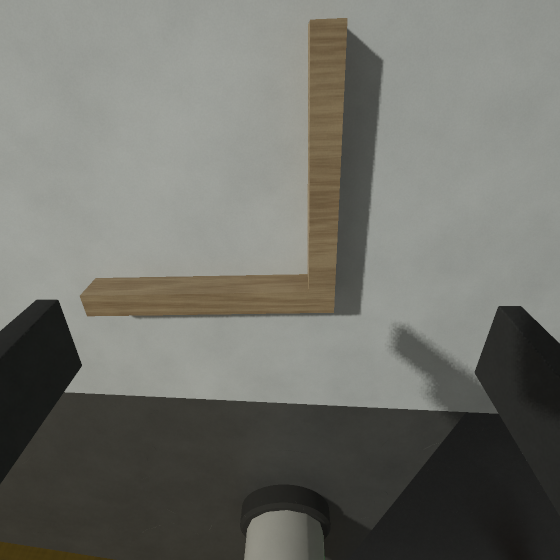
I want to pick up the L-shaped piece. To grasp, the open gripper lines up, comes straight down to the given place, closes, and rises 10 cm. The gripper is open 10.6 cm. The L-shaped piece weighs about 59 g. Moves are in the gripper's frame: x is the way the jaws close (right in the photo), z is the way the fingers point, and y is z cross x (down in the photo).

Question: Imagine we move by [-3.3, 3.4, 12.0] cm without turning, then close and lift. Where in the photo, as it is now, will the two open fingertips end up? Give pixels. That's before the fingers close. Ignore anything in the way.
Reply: [137, 250] and [318, 252]

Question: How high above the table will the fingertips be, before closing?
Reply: 1.6 cm

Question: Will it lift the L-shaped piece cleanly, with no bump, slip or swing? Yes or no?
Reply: No
